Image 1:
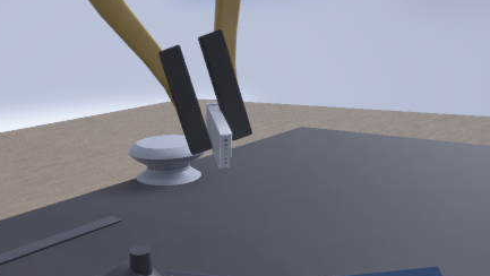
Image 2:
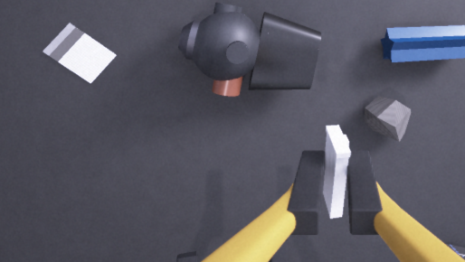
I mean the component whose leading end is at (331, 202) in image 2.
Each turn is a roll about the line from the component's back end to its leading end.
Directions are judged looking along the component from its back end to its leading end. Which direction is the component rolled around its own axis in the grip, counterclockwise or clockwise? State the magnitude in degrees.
15° counterclockwise
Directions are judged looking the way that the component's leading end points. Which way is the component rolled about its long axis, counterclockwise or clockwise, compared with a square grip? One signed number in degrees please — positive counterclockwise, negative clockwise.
15
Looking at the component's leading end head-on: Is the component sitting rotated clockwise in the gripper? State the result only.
Yes
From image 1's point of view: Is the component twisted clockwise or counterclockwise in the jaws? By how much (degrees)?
15° clockwise
